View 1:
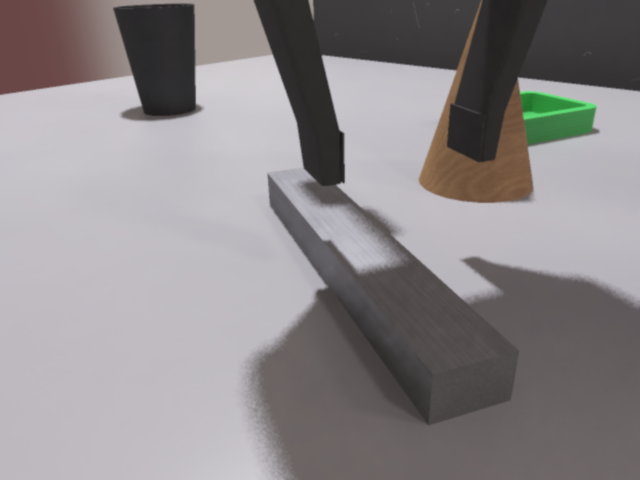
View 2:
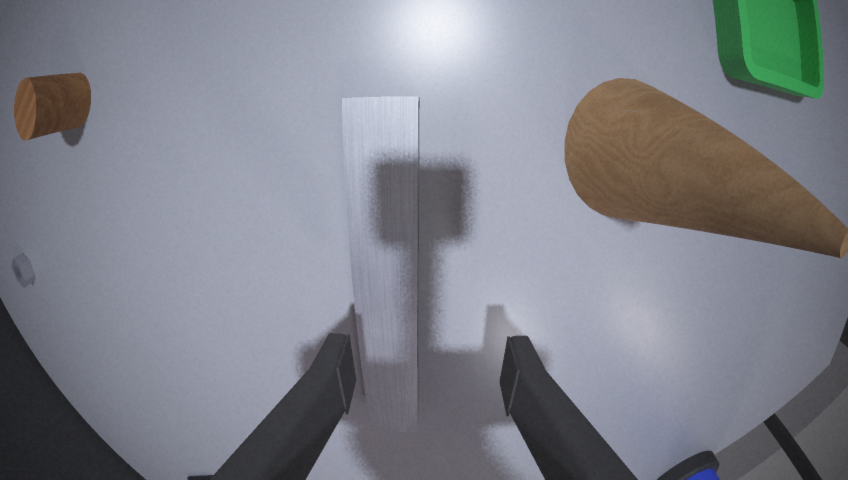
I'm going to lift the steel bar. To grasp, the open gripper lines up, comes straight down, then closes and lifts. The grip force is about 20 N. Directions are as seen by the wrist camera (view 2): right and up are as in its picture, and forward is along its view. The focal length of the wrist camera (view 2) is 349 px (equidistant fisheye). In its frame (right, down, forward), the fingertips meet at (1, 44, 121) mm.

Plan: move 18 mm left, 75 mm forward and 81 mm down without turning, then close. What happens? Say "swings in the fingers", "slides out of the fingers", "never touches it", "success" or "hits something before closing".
never touches it
